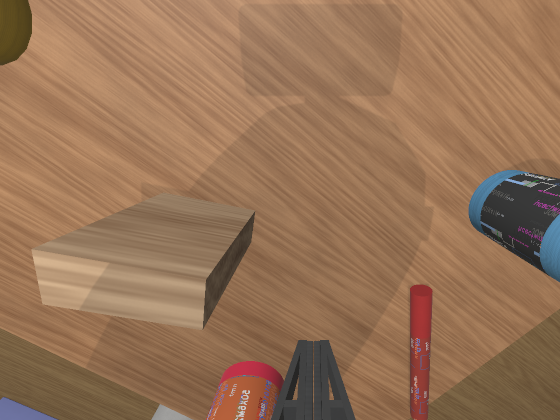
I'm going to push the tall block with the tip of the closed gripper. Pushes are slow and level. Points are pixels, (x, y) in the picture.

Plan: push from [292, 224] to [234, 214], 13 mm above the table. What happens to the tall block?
It slides, and turns counterclockwise by about 15° (seen from above).

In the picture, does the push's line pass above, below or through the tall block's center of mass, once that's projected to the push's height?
Above it

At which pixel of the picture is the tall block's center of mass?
[178, 244]

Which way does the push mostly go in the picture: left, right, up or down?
left
